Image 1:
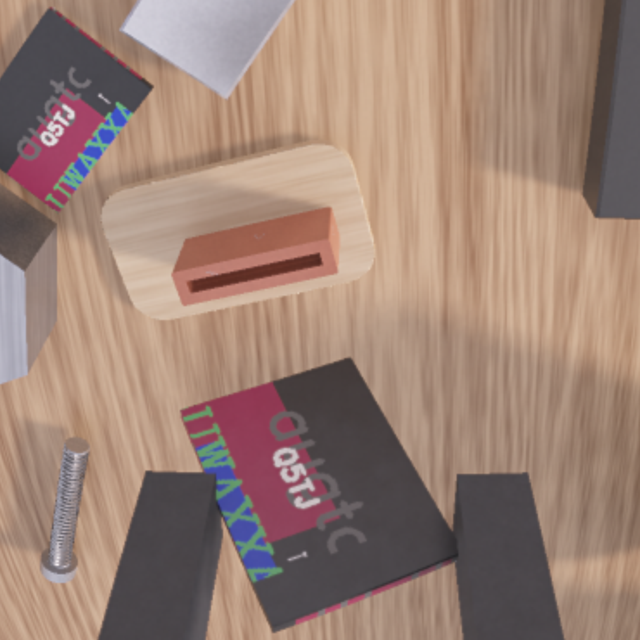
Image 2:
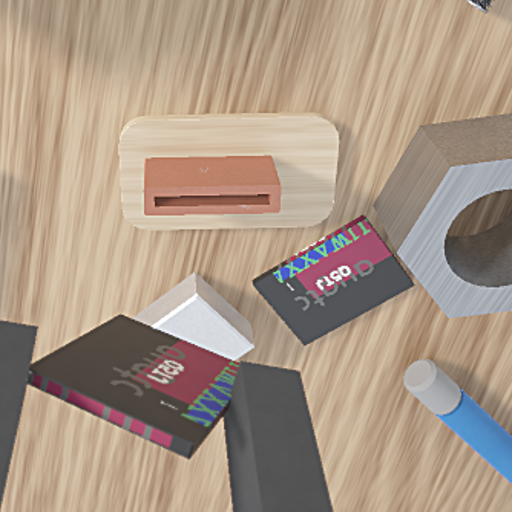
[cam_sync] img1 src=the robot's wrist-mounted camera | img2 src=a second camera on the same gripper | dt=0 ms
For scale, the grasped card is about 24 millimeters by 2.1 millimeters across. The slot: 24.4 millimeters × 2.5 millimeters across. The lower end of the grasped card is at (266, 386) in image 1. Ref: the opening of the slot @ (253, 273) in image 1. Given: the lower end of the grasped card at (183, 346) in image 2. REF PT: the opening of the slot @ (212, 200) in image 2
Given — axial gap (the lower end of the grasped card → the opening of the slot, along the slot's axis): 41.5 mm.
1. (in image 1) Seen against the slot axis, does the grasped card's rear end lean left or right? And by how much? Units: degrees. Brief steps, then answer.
Leading end at (266, 386)
30 mm back along its center line: (363, 579)
If it were straight, that would be at (242, 547)
The difference has a component of 131.1 px right
At about 9.1 px/mm, that's 131.1 / 9.1 = 14.4 mm
Its rear end leans asin(14.4 / 30) = 29° that way, so its leading end points left
Answer: right, 29°

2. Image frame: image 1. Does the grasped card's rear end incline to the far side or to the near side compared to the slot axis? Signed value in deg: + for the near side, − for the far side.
-14

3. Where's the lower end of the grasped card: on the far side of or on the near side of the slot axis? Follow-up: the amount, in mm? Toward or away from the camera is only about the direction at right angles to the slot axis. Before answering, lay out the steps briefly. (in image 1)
Image 1: leading end at (266, 386), slot at (253, 273)
Image 2: leading end at (183, 346), slot at (212, 200)
Let g be the gap along the axis, d the offset away from image 1's camera, and s the offset to the right in image 1
s ≈ 5.1 mm
In image 1 it looks 14.1 mm out along the axis: 0.48 g + 0.88 d - 0.03 s = 14.1
In image 2 it looks 23.1 mm out along the axis: 0.5 g - 0.73 d - 0.47 s = 23.1
Solving: g = 41.6 mm, d = -6.5 mm
Answer: near side, 6.5 mm

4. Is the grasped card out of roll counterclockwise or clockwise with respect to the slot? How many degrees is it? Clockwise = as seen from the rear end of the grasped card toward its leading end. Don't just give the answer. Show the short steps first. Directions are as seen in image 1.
Across its leading end, its midline runs from (180, 413) to (349, 360)
Matched to the slot, that would run from (184, 424) to (348, 348)
So it's rolled about 14° clockwise
Answer: clockwise, 14°
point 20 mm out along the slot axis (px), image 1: (240, 333)
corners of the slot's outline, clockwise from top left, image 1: (185, 281), (319, 252), (323, 265), (190, 293)
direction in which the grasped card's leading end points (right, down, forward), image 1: [-0.42, -0.65, 0.63]
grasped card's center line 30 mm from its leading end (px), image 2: (110, 406)
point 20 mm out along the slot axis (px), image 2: (219, 253)
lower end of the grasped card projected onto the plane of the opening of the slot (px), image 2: (177, 215)
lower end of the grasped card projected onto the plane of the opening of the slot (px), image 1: (289, 247)

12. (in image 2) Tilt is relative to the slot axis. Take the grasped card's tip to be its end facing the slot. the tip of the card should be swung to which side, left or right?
left

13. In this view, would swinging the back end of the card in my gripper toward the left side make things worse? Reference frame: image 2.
Yes

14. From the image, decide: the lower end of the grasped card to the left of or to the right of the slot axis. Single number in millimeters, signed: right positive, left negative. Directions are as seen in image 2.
-7.6

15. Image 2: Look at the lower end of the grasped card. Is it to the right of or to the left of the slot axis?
left
